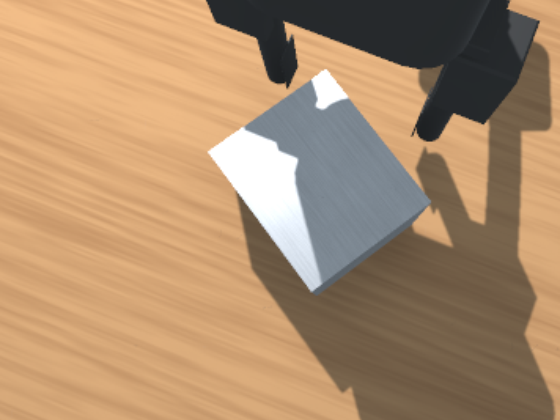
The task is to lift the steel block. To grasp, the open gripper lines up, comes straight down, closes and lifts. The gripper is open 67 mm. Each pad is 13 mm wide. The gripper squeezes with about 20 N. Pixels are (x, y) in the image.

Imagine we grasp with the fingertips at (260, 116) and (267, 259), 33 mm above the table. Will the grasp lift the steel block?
No.
